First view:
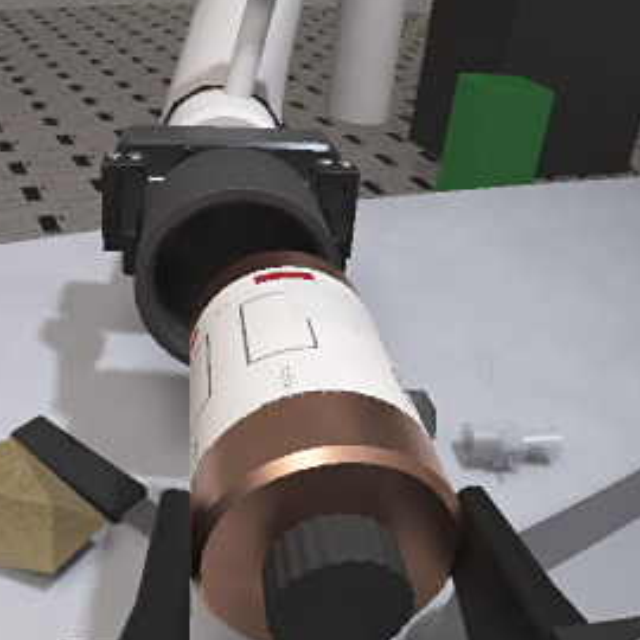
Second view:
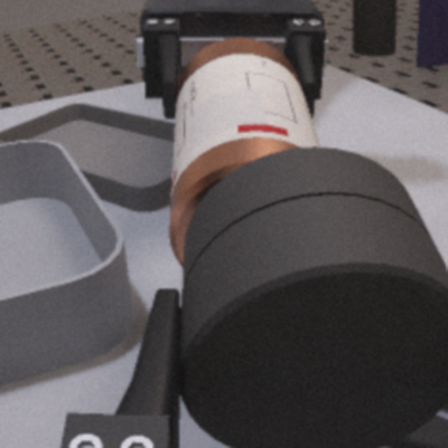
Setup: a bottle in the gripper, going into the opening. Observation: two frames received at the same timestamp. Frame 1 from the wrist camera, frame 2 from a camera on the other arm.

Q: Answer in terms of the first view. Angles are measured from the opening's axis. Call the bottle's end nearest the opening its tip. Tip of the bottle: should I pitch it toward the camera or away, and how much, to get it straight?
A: Toward, 3°
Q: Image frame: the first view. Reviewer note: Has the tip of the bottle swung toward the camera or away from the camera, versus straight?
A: The tip has swung 3° away from the camera.
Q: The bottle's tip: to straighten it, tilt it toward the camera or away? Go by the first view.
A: Toward, by 3°.
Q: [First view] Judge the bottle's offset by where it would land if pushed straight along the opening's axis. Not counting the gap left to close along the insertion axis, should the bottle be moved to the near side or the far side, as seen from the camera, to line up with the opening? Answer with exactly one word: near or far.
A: near
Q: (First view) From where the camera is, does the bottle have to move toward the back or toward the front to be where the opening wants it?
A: front
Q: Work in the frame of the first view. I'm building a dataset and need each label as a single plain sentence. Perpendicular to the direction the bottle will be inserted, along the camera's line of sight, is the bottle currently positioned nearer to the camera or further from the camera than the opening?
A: It is positioned further from the camera.
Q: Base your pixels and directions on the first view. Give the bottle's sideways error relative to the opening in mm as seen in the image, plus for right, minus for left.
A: +10 mm
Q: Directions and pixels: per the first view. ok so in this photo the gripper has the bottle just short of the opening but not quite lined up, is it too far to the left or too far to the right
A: too far to the right
